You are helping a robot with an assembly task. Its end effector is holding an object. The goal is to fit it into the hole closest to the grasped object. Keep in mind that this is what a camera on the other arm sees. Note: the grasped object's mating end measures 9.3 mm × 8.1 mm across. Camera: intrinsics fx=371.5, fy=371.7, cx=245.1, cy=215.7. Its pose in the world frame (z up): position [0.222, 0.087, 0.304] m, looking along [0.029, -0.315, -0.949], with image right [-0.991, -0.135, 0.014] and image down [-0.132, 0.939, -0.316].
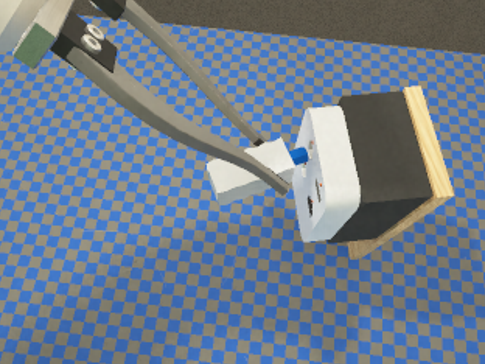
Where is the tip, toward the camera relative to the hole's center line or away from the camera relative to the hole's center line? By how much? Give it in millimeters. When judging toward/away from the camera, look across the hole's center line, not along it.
Hard to tell from this view: somewhere between 3.0 mm toward and 12.0 mm away. I'd look again from closer, or from another side.
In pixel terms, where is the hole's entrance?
(310, 149)
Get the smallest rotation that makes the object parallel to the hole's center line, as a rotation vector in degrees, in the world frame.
[0, 1, -15]
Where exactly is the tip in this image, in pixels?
(305, 154)
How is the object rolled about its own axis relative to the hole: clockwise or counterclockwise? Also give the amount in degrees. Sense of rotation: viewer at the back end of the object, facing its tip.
Unclear from this view: probably between 8 degrees clockwise and 33 degrees counterclockwise. A closer look or another angle would help.
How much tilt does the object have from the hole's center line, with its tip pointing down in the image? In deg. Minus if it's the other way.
-13
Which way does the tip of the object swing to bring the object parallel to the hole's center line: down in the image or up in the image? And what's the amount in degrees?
Down, 13 degrees
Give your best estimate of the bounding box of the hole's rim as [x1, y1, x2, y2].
[308, 141, 312, 159]
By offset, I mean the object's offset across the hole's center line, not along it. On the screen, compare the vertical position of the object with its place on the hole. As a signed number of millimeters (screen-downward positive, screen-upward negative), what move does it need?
-1.9 mm
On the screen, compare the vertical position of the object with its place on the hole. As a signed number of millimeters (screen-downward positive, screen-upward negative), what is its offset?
+1.9 mm
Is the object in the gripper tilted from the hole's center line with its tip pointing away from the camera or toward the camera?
Away
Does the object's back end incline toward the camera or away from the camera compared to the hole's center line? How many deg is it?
Toward, 8 degrees
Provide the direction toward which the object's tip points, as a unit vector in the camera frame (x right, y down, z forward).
[0.93, -0.33, 0.14]
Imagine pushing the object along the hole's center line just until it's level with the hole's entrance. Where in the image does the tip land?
(311, 153)
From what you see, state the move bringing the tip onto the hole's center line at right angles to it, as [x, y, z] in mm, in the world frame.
[0.5, -2.1, -0.2]
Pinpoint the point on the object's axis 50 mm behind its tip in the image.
(216, 184)
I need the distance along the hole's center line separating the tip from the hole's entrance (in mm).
3.3 mm
